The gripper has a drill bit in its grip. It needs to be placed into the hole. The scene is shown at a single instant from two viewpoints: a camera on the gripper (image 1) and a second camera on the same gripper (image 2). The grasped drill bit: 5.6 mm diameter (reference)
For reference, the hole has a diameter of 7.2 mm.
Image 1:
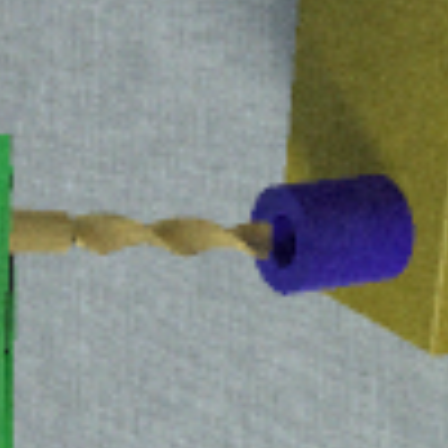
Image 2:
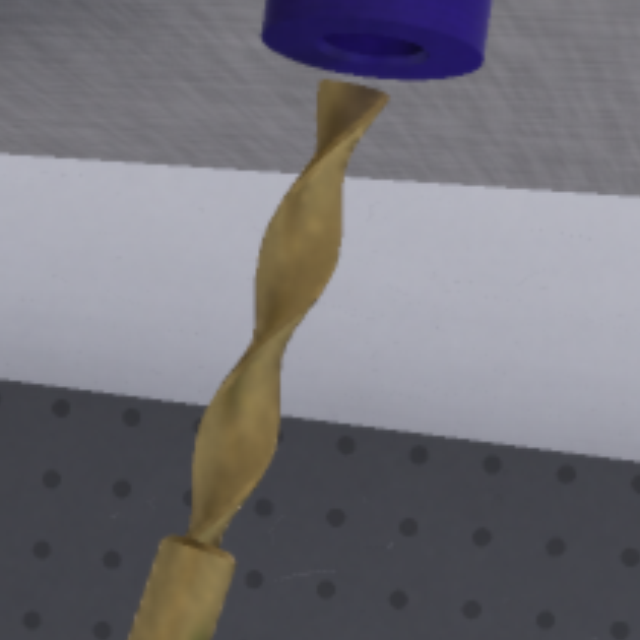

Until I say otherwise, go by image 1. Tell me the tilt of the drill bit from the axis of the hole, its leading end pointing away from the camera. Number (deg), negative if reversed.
+8
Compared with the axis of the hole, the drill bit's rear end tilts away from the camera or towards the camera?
towards
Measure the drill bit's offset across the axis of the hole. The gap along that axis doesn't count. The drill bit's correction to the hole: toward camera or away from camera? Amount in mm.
Away from camera, 1 mm.
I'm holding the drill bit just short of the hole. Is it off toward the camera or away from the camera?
It's off toward the camera.
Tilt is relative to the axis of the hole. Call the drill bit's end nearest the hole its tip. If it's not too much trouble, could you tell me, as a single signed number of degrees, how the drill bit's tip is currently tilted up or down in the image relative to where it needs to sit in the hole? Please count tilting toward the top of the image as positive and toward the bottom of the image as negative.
-7°
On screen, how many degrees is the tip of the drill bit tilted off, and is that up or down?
7°, down
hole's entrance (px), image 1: [279, 240]
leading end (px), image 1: [265, 240]
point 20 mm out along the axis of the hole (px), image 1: [158, 256]
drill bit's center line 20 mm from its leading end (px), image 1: [152, 235]
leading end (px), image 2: [354, 89]
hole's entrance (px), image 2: [371, 49]
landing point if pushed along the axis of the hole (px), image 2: [360, 44]
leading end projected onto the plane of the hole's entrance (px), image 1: [284, 237]
